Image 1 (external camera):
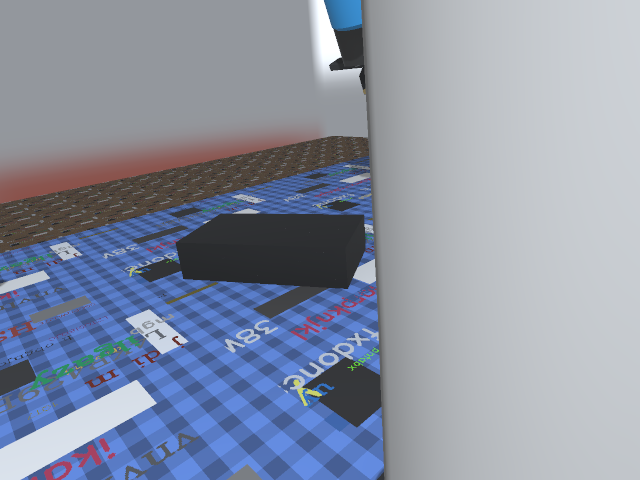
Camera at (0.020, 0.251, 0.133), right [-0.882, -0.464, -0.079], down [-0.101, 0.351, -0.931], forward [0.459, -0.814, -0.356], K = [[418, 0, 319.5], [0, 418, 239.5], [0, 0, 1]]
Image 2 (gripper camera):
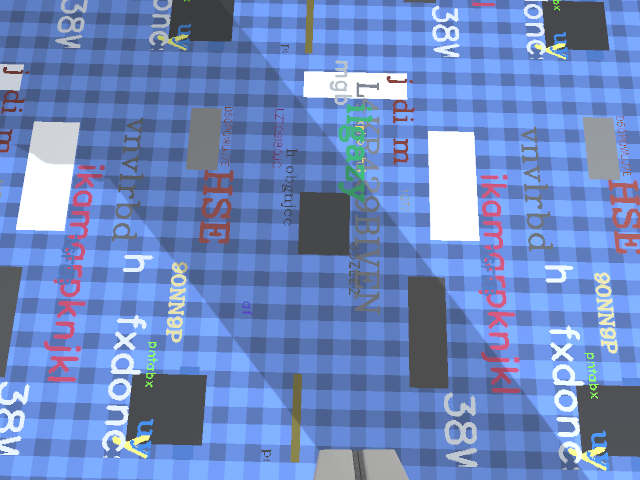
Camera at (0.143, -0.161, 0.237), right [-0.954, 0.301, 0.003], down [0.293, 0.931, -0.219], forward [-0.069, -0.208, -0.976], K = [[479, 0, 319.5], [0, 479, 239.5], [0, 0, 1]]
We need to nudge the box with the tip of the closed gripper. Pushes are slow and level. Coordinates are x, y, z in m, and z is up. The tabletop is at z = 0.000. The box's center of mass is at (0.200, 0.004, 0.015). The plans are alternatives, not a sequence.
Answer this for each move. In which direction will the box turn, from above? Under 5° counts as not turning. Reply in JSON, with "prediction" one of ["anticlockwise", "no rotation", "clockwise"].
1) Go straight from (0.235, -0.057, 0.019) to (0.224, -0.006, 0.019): {"prediction": "anticlockwise"}
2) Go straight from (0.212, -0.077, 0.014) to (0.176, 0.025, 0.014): {"prediction": "clockwise"}
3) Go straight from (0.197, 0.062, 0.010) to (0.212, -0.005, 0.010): {"prediction": "clockwise"}
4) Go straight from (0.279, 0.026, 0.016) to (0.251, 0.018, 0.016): {"prediction": "no rotation"}
